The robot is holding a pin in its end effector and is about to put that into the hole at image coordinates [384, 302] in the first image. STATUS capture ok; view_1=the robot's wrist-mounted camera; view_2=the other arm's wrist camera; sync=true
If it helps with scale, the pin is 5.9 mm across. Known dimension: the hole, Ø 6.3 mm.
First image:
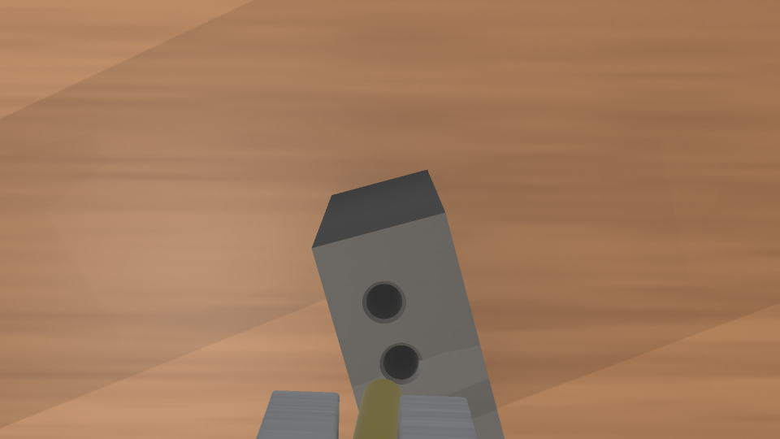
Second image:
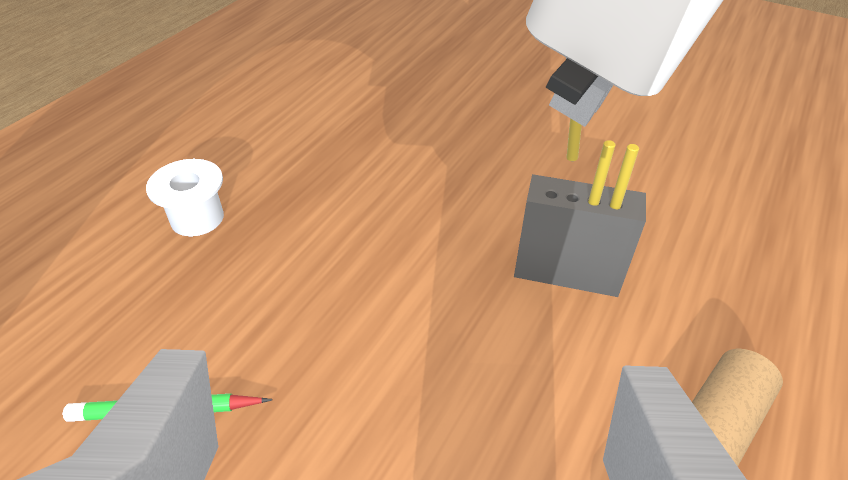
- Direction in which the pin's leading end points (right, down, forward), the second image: [0.09, 0.70, 0.71]
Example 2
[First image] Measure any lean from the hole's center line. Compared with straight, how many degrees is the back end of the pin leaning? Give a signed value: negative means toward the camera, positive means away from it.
-4.9°
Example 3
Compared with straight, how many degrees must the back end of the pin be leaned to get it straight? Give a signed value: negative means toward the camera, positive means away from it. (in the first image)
+4.9°
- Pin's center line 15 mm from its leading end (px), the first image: [377, 430]
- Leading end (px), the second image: [572, 158]
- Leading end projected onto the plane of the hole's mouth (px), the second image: [563, 198]
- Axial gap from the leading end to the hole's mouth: 0.0273 m
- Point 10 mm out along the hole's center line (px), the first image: [384, 318]
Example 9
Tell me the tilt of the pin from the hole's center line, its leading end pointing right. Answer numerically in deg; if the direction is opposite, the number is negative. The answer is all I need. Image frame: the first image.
2.4
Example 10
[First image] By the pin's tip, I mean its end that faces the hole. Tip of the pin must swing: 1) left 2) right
1
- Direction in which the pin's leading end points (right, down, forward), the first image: [0.04, -0.09, 1.00]
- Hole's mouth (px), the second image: [551, 193]
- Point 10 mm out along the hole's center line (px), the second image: [554, 179]
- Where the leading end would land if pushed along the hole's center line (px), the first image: [382, 340]
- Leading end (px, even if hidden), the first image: [382, 397]
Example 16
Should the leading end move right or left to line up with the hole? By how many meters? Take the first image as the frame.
Right, 0.0003 m
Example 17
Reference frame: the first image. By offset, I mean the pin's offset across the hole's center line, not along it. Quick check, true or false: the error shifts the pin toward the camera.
False
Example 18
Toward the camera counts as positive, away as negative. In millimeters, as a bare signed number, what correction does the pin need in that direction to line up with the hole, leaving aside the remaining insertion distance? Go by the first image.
6.8
